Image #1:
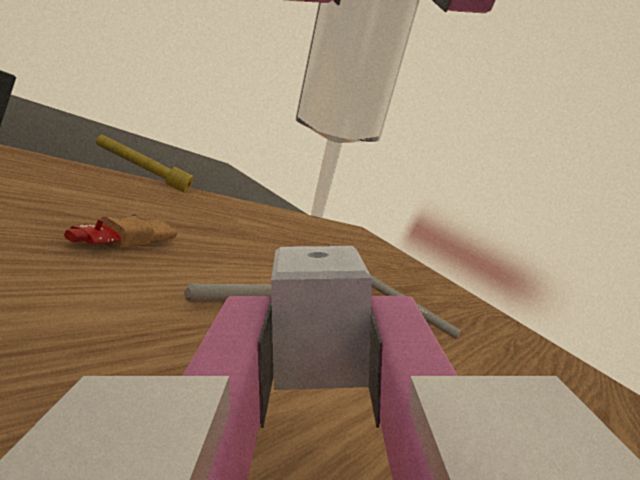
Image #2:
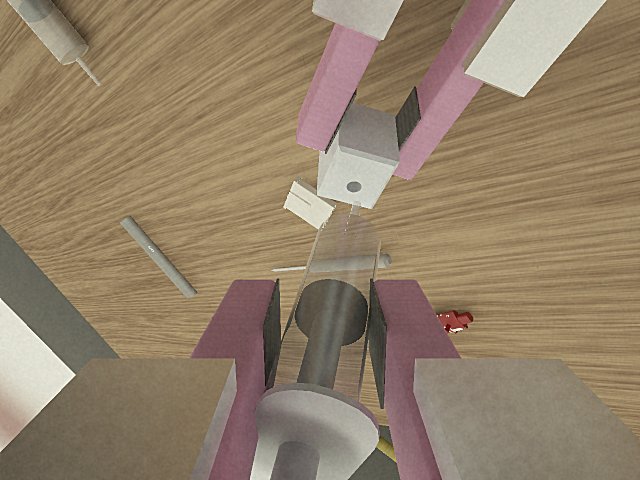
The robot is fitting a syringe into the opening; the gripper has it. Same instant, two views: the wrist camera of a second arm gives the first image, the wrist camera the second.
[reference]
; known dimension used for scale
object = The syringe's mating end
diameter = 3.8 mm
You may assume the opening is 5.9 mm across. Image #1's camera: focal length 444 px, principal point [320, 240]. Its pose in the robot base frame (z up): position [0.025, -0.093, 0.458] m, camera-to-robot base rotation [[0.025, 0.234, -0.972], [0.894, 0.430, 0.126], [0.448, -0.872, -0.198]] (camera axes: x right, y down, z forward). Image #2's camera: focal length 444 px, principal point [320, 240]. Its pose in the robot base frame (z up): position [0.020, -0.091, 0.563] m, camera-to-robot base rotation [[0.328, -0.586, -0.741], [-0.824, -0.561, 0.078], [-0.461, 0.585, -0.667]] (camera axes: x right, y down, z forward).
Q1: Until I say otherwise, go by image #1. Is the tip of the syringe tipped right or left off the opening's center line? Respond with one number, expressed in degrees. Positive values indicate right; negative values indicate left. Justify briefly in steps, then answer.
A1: Tip at [316, 216]
50 mm back along its center line: [368, 3]
If it were straight, that would be at [316, 4]
The difference has a component of 49.9 px right
At about 4.49 px/mm, that's 49.9 / 4.49 = 11.1 mm
Its back end leans asin(11.1 / 50) = 13° that way, so its tip points left
Answer: -13

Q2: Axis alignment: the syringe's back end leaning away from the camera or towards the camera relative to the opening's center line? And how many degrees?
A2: 11 deg towards

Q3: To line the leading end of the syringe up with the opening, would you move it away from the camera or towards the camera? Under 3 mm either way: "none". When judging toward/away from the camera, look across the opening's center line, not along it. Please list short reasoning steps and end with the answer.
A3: Image #1: tip at [316, 216], opening at [317, 254]
Image #2: tip at [357, 204], opening at [354, 186]
Let g be the gap along the axis, d the offset away from image #1's camera, and s the offset to the right in image #1
s ≈ -0.4 mm
In image #1 it looks 9.9 mm out along the axis: 0.96 g + 0.27 d = 9.9
In image #2 it looks 6.4 mm out along the axis: 0.69 g + 0.66 d - 0.29 s = 6.4
Solving: g = 10.8 mm, d = -1.8 mm
Answer: none
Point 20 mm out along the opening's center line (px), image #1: [317, 180]
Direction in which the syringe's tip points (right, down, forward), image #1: [-0.22, 0.89, 0.40]
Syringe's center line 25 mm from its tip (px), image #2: [347, 244]
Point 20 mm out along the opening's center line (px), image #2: [354, 226]
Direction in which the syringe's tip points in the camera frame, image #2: [0.19, -0.58, 0.79]
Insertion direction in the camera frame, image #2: [0.04, -0.77, 0.63]
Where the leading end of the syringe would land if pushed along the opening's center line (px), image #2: [356, 183]
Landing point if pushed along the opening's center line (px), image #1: [316, 256]
